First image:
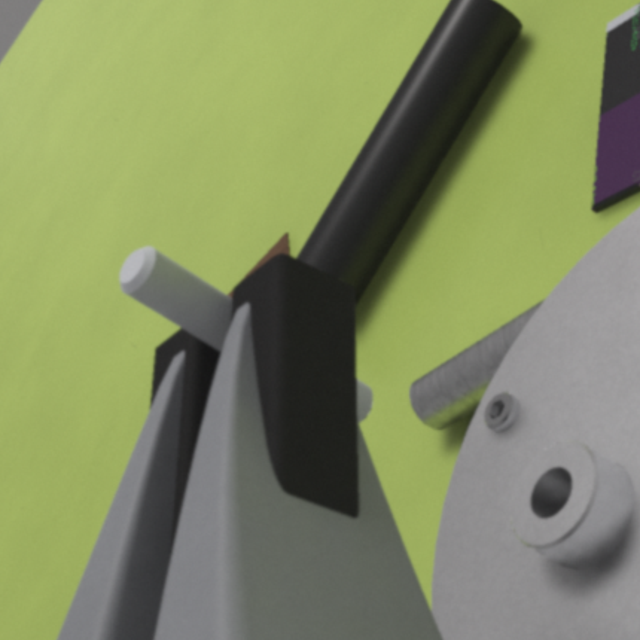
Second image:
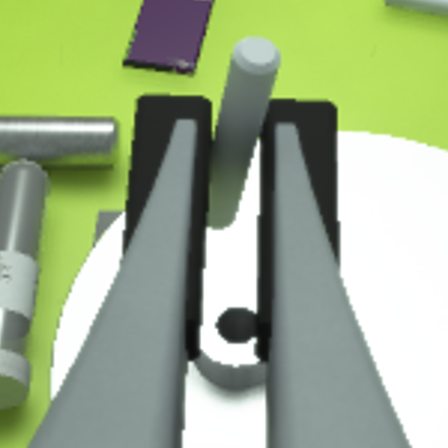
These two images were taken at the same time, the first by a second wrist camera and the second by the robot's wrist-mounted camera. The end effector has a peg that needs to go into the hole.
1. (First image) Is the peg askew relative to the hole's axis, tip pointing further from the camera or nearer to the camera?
Further
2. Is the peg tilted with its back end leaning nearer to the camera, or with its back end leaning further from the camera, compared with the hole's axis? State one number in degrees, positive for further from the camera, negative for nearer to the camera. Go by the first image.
-8
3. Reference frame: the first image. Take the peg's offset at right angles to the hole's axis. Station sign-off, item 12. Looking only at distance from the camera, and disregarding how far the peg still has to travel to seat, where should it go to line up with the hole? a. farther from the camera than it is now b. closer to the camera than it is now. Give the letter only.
b
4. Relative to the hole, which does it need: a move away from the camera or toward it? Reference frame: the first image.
toward
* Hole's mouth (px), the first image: (551, 492)
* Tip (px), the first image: (359, 408)
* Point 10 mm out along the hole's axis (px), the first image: (494, 460)
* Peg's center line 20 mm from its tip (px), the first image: (236, 331)
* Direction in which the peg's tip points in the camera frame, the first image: [0.70, 0.46, 0.55]
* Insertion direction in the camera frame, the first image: [0.78, 0.45, 0.43]
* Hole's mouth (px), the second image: (237, 325)
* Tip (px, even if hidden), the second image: (215, 216)
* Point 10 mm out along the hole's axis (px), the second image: (239, 290)
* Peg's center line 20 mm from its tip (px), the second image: (238, 129)
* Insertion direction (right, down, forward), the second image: [-0.04, 0.66, 0.75]
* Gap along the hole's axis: 29 mm
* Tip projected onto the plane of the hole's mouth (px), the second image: (214, 325)
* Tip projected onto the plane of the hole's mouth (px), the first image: (529, 503)
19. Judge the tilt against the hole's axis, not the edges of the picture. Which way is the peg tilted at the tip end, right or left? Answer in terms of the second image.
Left
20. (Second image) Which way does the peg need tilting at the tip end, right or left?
Right
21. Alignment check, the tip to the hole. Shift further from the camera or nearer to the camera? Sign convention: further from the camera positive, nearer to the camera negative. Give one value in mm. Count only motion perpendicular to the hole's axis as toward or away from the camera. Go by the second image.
0
